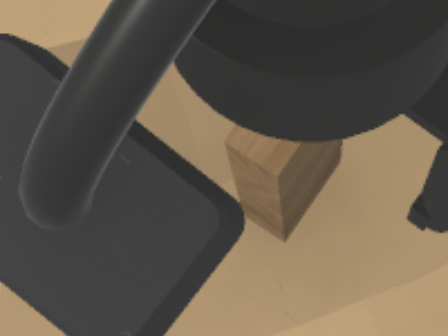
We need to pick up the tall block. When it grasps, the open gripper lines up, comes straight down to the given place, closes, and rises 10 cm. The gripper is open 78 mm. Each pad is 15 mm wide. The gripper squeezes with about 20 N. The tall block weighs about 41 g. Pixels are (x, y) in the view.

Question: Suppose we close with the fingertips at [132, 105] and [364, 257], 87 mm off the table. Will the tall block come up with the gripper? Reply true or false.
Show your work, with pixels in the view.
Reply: Way in: clear.
The fingers overlap it by 39 mm from their tips.
Width at the pads: 16 mm
Once gripped, the pads press on it head-on.
Weight: about 41 g
Center of mass: [289, 152], 14 mm horizontally from the middle of where it's gripped
The pads can hold that.
Answer: true
